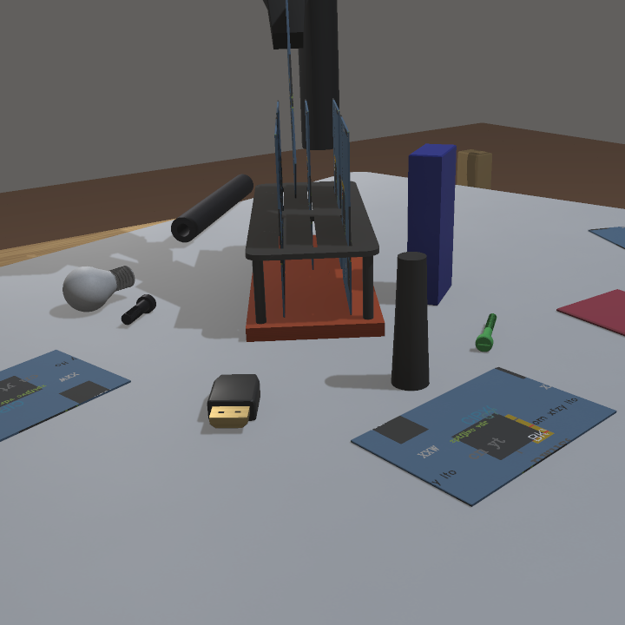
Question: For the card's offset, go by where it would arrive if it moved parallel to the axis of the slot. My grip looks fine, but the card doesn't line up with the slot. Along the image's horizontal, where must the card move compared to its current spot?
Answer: To the right of it.
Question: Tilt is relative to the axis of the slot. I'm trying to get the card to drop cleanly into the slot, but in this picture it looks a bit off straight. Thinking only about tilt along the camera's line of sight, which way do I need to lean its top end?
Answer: Toward the camera
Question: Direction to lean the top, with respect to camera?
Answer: Toward the camera.
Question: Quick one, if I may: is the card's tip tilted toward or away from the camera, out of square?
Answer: Toward
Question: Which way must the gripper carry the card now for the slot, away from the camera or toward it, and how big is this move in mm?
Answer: Toward the camera, 5 mm.
